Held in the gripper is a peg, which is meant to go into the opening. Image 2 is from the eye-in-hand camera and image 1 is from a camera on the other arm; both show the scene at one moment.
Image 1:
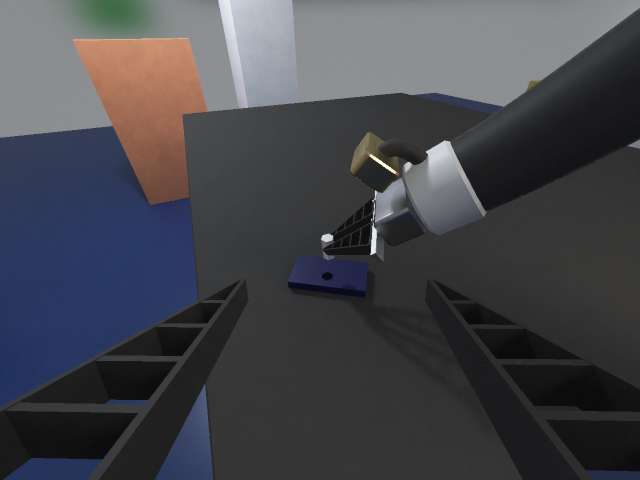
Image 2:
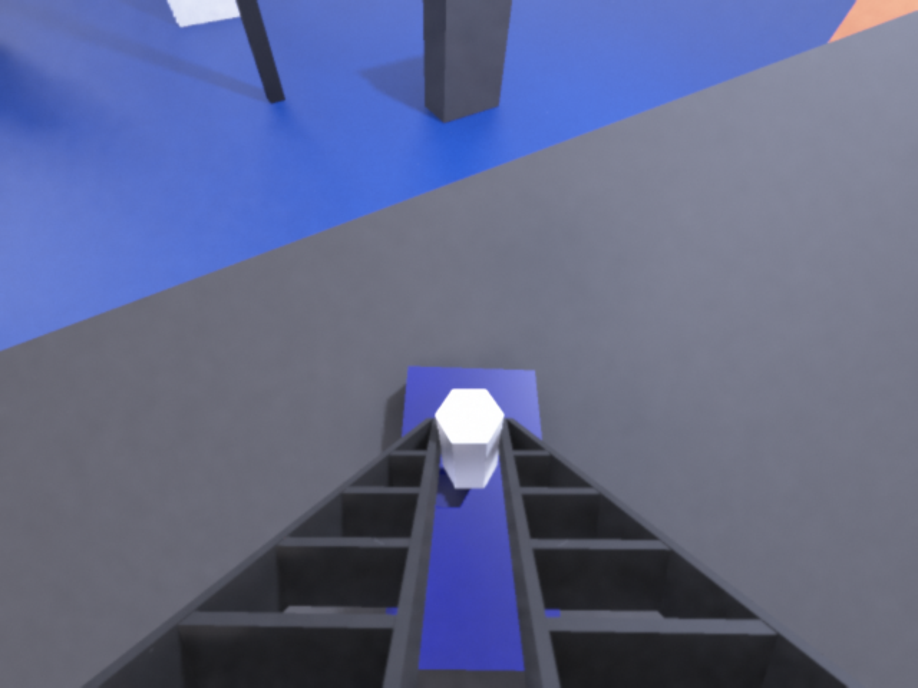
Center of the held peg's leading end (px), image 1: (329, 255)
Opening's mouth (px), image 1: (327, 276)
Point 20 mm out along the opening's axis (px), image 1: (327, 264)
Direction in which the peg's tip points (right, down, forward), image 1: [0.09, 0.76, 0.65]
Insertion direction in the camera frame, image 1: [0.01, 0.80, 0.60]
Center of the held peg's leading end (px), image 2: (469, 465)
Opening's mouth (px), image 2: (448, 486)
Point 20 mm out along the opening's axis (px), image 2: (450, 469)
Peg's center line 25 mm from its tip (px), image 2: (469, 423)
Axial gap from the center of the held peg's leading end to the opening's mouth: 29.8 mm
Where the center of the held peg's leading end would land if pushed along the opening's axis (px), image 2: (463, 492)
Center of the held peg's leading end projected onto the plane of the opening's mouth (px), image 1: (329, 273)

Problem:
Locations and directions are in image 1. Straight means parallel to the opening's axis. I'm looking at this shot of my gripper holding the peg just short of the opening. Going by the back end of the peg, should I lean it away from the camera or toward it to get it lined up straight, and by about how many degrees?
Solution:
Away from the camera, 4°

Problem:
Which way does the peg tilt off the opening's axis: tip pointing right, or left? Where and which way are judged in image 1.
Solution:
Right

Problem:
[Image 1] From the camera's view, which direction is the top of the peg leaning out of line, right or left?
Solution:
Left

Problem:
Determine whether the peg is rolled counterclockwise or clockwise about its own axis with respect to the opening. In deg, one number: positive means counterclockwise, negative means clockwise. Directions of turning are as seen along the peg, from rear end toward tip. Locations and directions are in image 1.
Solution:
0

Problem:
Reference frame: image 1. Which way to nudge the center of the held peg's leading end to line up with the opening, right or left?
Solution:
Left

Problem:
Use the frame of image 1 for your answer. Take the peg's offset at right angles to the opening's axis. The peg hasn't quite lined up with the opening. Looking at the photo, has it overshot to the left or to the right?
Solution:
It has overshot to the right.

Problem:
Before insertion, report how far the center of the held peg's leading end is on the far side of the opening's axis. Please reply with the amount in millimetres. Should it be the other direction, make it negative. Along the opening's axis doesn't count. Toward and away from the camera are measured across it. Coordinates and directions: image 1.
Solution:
4.6

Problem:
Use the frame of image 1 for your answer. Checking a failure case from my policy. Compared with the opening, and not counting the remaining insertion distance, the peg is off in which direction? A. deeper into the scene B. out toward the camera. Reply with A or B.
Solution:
A

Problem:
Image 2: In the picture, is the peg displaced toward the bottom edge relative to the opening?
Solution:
Yes

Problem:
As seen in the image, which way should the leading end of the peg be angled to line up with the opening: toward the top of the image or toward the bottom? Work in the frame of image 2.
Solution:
top

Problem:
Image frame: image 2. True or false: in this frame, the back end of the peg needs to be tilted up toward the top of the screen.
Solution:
False
